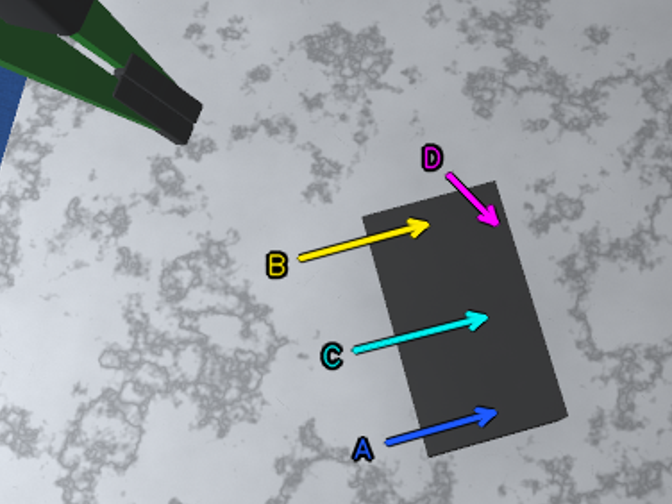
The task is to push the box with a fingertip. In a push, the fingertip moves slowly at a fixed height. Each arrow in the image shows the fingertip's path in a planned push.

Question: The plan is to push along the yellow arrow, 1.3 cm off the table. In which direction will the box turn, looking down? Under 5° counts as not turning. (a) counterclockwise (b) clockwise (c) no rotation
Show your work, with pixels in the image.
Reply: The push goes from (300, 258) to (425, 224).
In the image, it goes mostly right.
The center of mass is at (461, 320).
The push's line passes above the center of mass.
Pushing right, above the center of mass, turns it clockwise.
Answer: b
